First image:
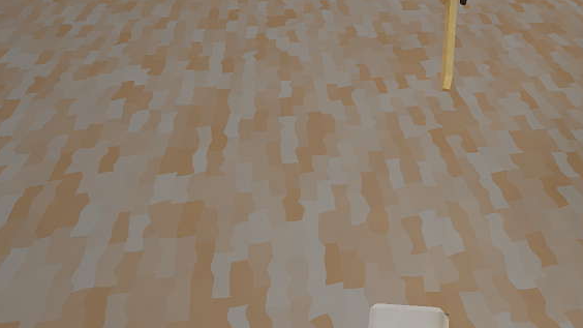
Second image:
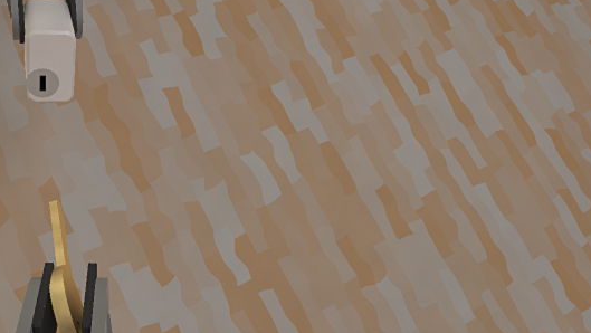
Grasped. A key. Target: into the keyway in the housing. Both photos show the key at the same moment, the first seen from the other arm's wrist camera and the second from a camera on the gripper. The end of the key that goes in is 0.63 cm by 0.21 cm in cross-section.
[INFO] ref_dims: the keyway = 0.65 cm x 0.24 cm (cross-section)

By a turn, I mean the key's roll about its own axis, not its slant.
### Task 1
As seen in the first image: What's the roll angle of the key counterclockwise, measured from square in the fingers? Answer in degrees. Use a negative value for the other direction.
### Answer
-14
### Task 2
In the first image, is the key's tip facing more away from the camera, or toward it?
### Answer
toward
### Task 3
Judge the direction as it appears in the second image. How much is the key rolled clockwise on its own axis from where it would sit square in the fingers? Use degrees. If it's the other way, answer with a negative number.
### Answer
-14
